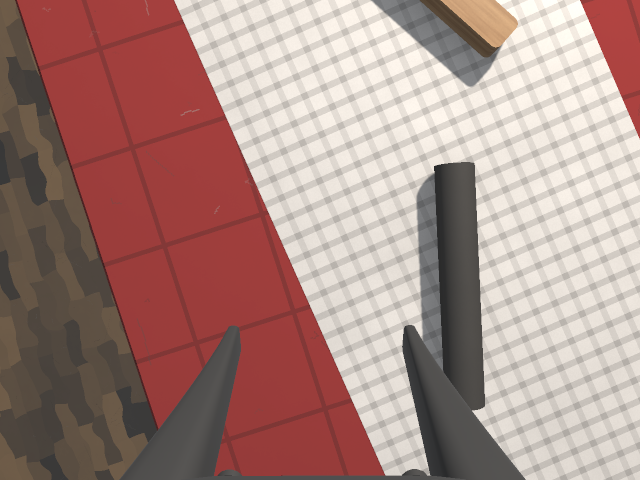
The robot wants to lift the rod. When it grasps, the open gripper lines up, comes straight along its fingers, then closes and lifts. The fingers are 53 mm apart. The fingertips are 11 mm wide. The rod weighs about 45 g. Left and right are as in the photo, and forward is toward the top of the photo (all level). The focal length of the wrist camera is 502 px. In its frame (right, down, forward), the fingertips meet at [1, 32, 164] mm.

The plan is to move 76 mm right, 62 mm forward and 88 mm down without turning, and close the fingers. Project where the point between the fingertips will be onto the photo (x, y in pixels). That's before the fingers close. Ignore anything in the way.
[474, 176]

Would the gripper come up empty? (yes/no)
yes
